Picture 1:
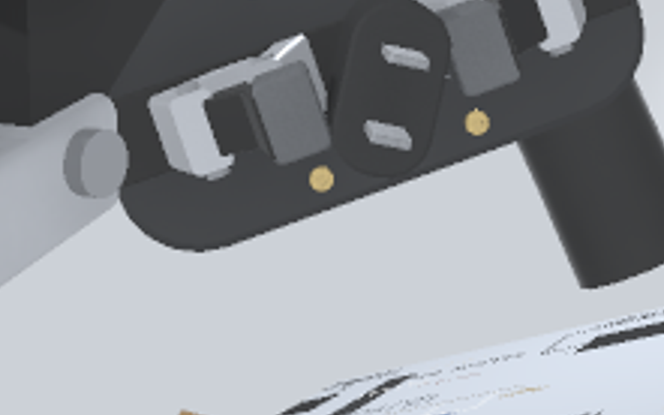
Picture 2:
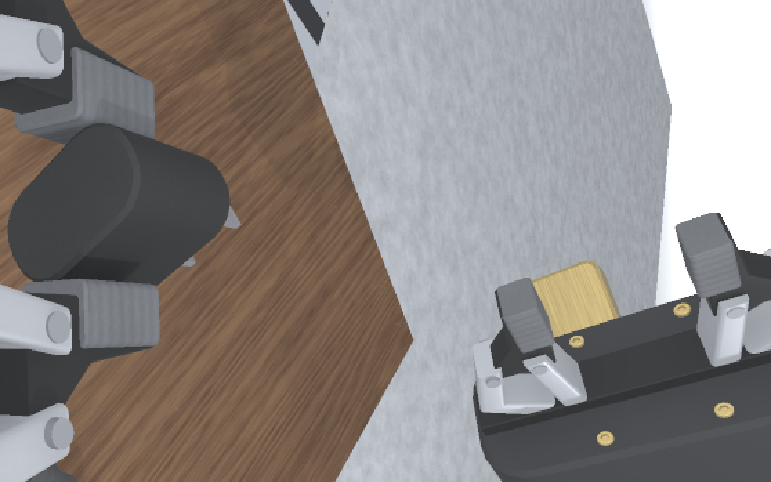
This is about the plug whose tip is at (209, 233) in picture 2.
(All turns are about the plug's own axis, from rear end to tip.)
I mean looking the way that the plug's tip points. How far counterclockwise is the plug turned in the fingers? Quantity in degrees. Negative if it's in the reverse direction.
32
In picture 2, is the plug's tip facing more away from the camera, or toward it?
Away
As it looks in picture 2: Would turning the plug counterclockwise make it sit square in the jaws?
No
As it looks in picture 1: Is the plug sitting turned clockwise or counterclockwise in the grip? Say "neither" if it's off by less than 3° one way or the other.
Clockwise
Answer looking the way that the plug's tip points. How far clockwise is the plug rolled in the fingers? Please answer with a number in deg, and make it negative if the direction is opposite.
-32
